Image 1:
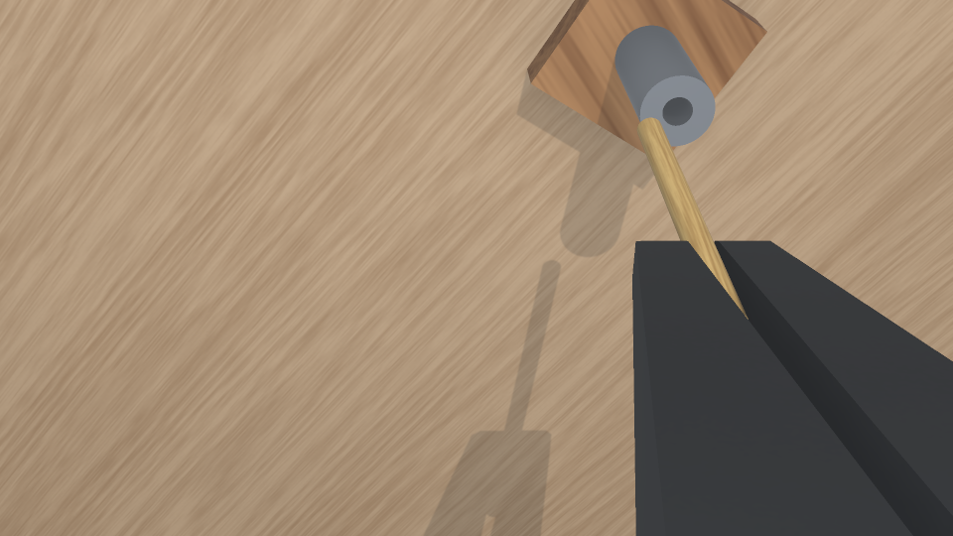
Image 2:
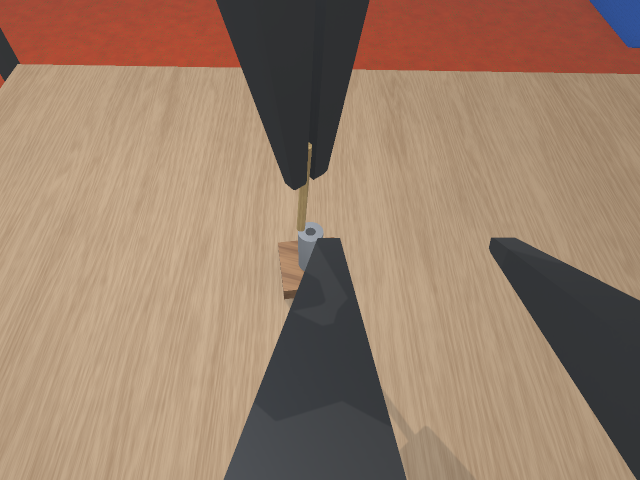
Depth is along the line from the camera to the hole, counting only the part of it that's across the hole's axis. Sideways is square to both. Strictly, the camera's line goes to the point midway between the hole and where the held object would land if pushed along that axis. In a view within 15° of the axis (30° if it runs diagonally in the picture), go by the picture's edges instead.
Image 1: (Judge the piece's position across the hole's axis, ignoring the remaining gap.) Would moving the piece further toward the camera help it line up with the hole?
No
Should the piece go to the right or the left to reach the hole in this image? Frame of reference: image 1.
The right
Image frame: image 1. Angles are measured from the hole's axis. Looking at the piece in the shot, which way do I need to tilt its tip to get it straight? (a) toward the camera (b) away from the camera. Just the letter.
b
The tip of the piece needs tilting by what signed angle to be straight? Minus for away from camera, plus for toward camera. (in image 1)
-4°
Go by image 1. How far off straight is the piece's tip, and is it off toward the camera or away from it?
4°, toward the camera
